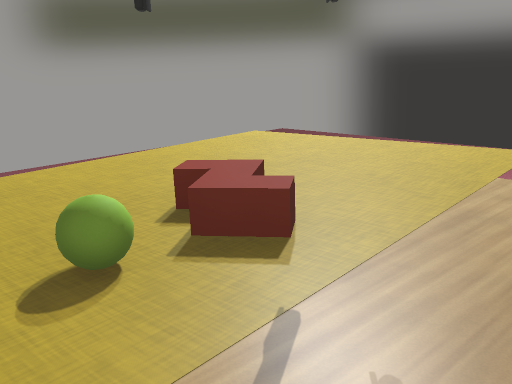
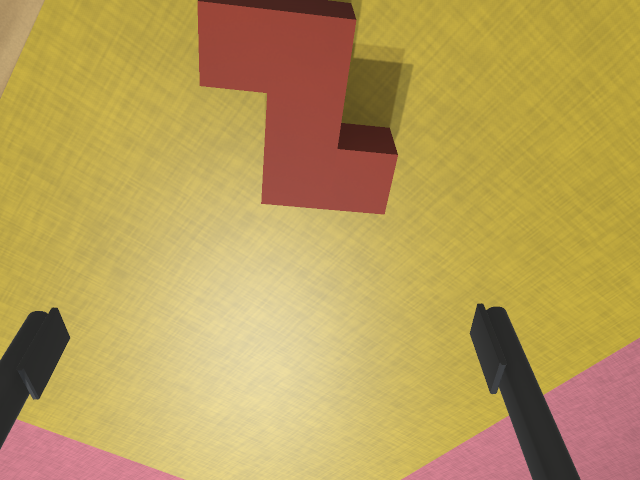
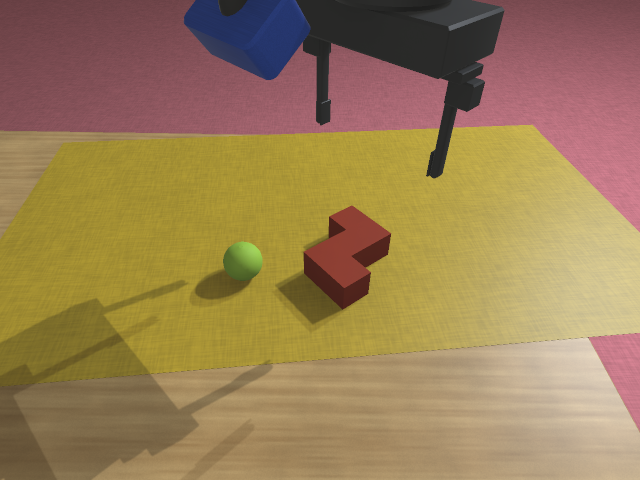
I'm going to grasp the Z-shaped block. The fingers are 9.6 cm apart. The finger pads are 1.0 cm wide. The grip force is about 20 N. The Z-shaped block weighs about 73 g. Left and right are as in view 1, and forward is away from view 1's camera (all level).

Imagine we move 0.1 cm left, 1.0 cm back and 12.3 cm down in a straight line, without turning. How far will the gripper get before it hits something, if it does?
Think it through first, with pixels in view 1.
Path of the gripper's tip: [236, 6] to [245, 228]
Height above the table: 11.3 cm to -0.9 cm
After 11.4 cm, a finger hits the table at [159, 217].
Answer: About 11.4 cm
